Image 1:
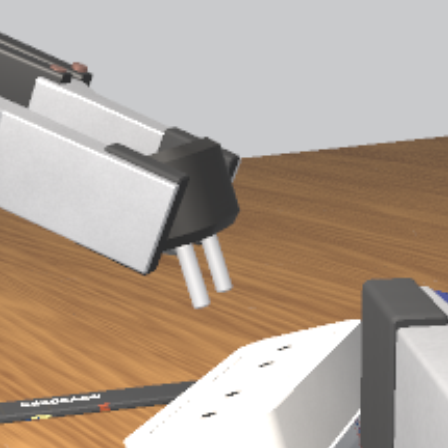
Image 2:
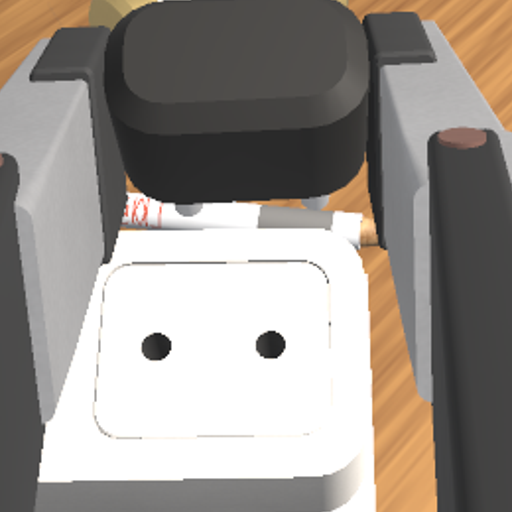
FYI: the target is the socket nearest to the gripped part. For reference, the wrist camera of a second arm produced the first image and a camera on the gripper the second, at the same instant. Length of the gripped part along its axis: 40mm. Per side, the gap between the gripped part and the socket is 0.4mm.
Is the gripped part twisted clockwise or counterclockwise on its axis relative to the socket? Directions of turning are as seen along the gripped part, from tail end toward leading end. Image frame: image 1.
Counterclockwise
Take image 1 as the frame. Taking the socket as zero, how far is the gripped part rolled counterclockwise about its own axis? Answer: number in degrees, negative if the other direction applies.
2
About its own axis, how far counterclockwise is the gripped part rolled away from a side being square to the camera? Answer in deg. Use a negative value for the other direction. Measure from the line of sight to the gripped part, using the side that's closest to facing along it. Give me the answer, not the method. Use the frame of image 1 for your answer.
-21
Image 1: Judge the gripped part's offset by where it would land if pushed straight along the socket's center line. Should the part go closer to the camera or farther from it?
Farther
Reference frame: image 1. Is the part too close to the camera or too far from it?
Too close
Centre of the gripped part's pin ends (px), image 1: (214, 298)
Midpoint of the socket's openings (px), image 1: (221, 404)
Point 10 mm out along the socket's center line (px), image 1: (210, 370)
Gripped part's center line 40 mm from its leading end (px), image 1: (168, 149)
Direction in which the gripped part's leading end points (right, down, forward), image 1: [0.30, 0.93, 0.20]
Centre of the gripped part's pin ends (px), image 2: (252, 202)
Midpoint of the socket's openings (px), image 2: (213, 345)
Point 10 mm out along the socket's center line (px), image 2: (208, 321)
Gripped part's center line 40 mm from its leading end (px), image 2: (235, 49)
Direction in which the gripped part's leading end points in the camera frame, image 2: [0.00, 0.52, 0.85]
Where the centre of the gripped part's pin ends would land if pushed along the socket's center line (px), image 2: (261, 286)
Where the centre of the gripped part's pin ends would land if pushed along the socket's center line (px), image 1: (247, 405)
